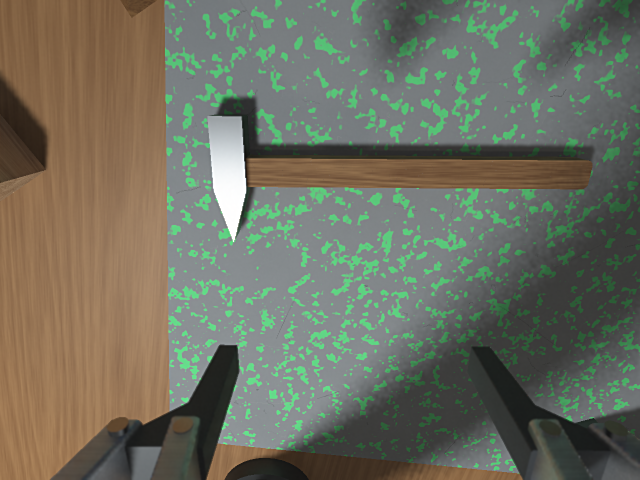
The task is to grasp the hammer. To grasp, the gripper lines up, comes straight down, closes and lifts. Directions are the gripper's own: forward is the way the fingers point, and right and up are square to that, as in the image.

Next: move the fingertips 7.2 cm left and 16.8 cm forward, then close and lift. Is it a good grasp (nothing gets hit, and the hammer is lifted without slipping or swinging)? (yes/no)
yes

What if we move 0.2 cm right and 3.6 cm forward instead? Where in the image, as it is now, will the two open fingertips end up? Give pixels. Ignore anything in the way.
(261, 302) and (444, 303)

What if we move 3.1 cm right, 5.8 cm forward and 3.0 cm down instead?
(331, 335) and (484, 335)

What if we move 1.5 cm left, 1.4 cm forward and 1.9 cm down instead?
(209, 377) and (409, 378)

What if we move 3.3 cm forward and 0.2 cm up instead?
(254, 303) and (441, 304)
